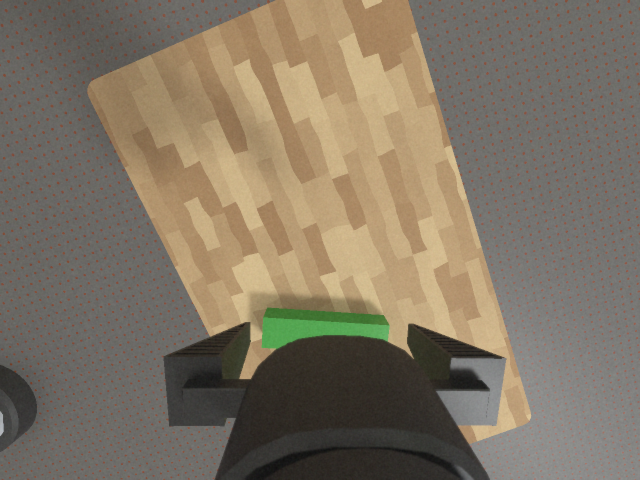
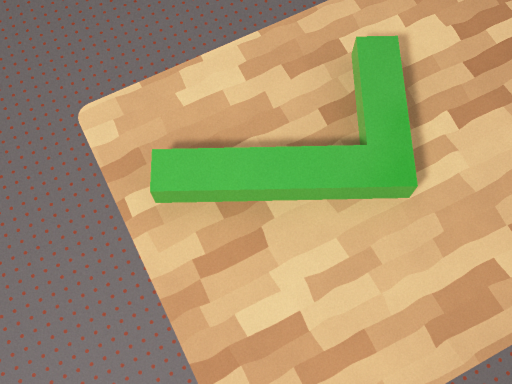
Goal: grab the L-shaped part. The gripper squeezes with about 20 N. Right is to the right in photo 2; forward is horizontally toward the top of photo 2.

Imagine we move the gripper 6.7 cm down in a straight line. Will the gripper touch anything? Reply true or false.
false
